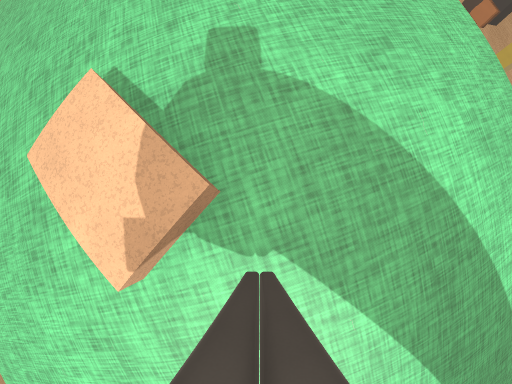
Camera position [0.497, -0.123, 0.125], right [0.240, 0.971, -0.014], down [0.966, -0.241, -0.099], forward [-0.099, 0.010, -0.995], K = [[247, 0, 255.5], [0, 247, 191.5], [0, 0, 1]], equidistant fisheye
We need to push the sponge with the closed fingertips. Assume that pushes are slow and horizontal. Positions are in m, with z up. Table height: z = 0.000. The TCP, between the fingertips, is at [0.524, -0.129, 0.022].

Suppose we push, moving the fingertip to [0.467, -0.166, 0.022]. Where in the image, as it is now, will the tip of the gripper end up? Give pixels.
[151, 174]

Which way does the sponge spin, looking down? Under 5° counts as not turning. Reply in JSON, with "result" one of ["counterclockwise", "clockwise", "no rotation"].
{"result": "counterclockwise"}

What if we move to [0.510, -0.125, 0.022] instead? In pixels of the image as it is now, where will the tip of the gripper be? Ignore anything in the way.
[262, 248]
